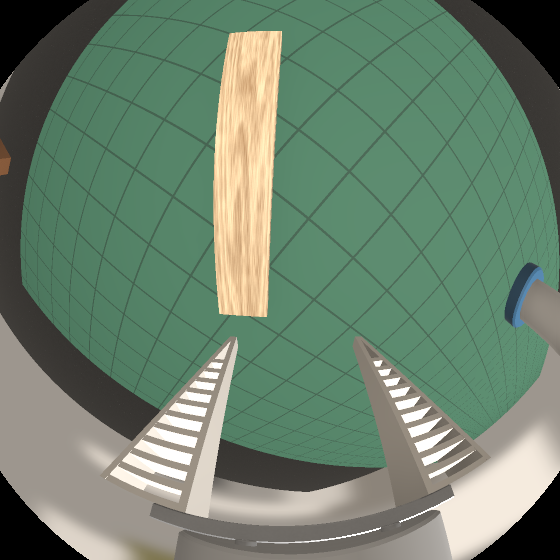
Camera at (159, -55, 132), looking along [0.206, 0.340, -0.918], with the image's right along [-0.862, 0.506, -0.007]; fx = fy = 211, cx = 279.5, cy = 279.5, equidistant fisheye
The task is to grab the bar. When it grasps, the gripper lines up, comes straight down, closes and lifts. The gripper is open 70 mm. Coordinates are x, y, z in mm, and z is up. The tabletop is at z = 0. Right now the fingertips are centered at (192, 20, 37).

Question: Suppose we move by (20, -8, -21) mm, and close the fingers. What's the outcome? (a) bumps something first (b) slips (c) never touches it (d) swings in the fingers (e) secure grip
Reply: c
